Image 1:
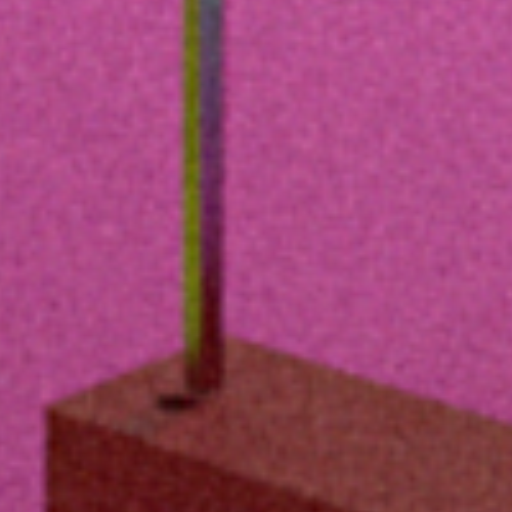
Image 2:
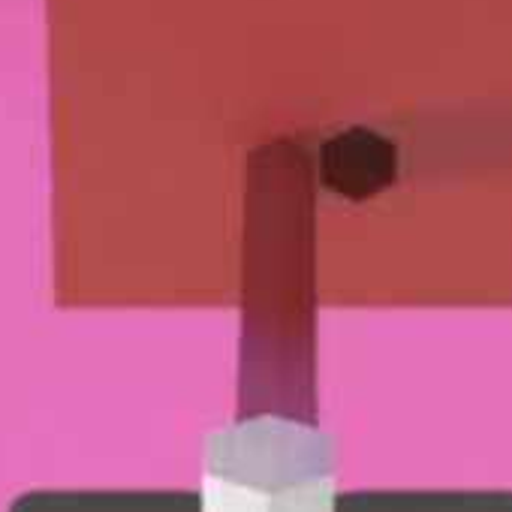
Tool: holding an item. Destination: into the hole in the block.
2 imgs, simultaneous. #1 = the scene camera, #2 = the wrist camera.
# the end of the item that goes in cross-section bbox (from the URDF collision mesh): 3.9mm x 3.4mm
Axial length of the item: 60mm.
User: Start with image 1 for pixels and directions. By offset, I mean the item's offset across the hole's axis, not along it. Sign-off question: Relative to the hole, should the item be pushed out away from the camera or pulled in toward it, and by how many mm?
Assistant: In toward the camera, 3.0 mm
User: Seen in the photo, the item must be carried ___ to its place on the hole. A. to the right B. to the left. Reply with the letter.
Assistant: B
